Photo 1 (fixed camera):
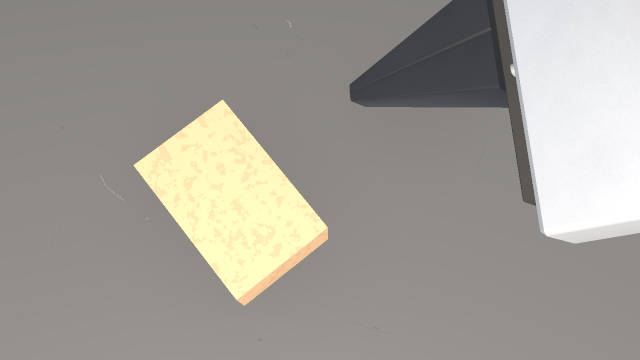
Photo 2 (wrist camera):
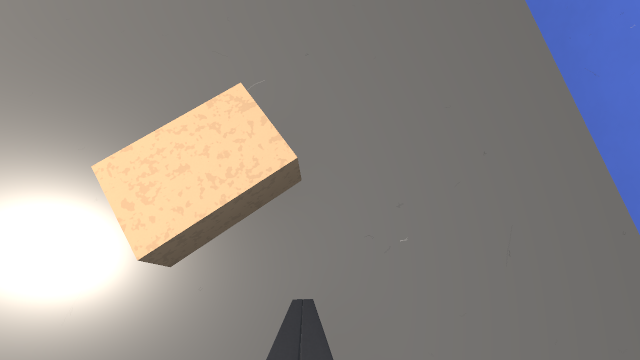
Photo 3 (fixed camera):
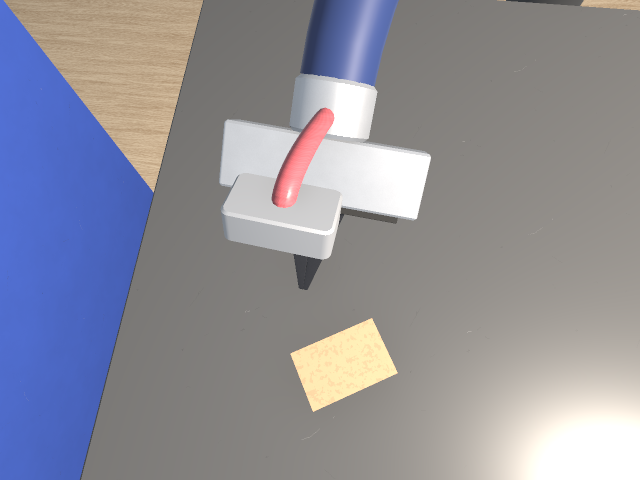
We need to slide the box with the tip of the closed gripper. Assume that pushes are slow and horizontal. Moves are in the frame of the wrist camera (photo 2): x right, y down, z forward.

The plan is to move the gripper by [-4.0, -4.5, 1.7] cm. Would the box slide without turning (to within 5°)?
Yes.
